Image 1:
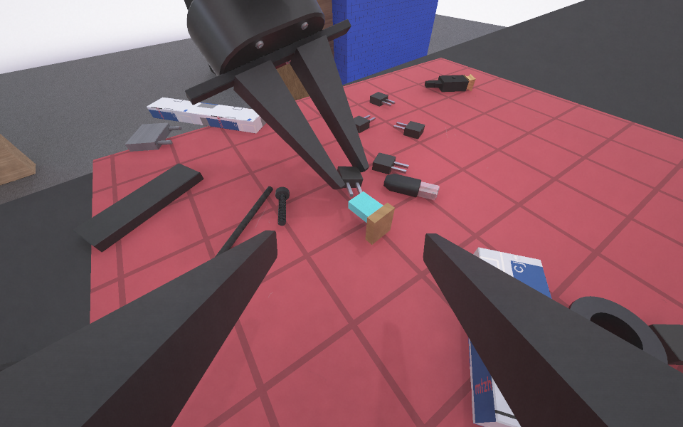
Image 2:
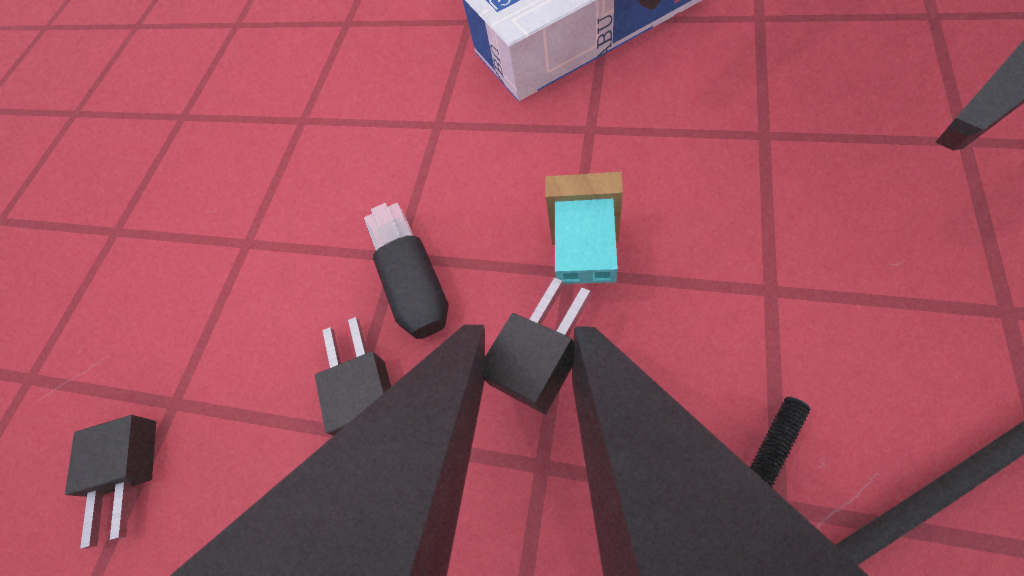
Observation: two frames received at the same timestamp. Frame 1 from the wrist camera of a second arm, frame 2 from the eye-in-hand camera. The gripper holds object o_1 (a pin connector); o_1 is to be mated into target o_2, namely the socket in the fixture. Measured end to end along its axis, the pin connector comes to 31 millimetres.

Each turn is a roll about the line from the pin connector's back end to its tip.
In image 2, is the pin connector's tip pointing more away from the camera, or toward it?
Away

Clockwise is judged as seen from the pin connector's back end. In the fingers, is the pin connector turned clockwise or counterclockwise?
Counterclockwise
